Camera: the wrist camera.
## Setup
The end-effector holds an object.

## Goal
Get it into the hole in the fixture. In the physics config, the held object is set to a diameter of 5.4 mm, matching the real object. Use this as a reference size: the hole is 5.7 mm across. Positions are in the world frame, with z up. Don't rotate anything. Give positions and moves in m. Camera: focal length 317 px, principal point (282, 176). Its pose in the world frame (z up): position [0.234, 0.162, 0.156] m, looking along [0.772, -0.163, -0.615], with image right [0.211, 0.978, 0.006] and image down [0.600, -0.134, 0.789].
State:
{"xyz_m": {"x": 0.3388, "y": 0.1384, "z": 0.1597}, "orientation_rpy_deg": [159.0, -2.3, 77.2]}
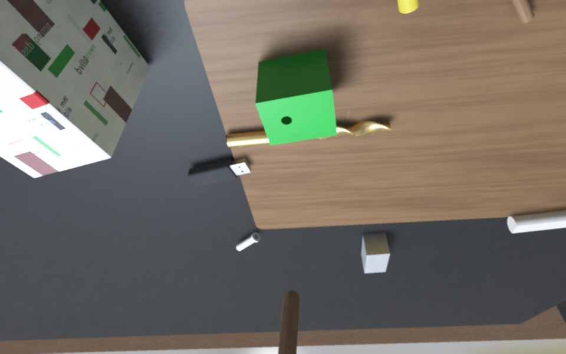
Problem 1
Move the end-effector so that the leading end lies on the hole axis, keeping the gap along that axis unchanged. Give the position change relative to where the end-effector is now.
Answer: {"x": 0.0044, "y": -0.0016, "z": 0.0000}
